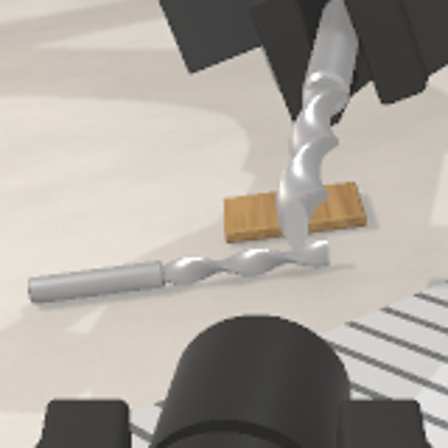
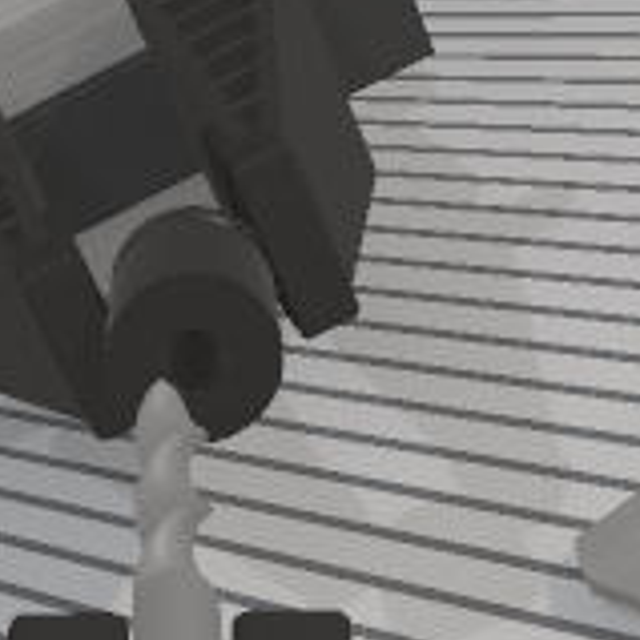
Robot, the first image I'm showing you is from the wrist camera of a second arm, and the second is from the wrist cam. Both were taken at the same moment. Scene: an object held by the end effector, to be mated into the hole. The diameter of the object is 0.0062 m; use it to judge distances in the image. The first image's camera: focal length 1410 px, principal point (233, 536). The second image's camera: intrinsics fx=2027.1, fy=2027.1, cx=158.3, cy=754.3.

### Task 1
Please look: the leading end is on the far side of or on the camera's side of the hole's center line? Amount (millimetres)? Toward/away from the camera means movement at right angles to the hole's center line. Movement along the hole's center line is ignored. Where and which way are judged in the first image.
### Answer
camera's side, 5.4 mm
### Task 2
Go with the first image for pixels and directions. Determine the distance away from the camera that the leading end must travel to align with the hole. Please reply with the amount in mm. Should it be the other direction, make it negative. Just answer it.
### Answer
5.4
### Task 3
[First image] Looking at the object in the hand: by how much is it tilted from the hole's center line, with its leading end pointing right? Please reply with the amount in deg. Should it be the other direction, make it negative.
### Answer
1
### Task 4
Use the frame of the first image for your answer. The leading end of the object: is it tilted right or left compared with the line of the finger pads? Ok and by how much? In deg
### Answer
right, 1°
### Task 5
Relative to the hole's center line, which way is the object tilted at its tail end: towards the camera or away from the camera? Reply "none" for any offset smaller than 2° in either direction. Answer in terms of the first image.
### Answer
none
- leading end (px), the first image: (295, 225)
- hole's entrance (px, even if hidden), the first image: (262, 394)
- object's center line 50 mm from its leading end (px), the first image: (331, 64)
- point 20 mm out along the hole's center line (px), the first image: (286, 298)
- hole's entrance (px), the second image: (194, 360)
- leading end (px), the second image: (170, 412)
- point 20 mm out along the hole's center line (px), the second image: (196, 435)
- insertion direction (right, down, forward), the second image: [0.00, -0.51, 0.86]
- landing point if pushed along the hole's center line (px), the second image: (170, 312)
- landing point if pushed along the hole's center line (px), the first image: (264, 346)
